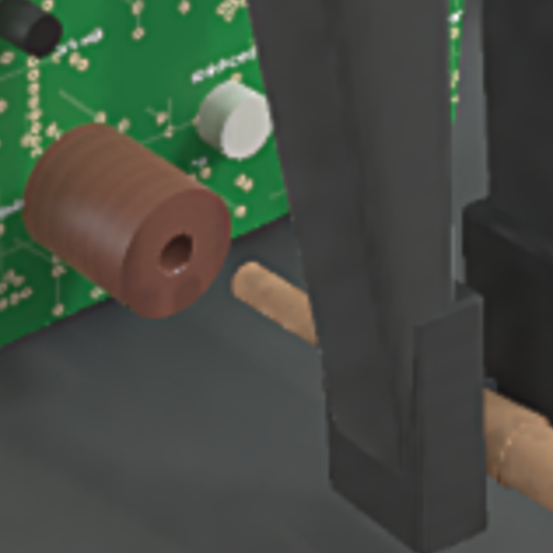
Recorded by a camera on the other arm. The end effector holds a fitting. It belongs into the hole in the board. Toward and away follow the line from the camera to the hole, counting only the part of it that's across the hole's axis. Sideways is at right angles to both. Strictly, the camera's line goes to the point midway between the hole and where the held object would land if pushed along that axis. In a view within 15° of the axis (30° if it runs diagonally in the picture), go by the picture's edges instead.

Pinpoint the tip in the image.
(245, 279)
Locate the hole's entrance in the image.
(177, 253)
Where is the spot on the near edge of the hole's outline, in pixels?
(165, 246)
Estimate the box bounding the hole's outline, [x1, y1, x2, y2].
[160, 234, 193, 273]
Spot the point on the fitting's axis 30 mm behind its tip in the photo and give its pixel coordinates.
(482, 426)
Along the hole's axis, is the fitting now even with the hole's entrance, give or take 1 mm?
No
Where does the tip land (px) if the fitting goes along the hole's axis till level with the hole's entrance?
(194, 245)
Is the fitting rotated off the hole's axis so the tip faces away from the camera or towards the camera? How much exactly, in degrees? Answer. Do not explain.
Towards, 1.8 degrees
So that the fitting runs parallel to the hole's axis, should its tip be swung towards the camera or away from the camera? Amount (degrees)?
Away, 1.8 degrees
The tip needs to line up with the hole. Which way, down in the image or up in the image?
Down
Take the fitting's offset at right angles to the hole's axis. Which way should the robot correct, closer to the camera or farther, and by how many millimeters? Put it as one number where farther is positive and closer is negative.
-1.5 mm
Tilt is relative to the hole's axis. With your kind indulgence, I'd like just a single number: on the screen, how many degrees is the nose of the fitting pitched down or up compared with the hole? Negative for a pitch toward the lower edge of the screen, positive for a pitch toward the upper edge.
-1.8°
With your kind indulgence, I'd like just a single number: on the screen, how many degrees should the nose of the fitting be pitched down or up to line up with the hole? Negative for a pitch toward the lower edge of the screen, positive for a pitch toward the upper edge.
+1.8°
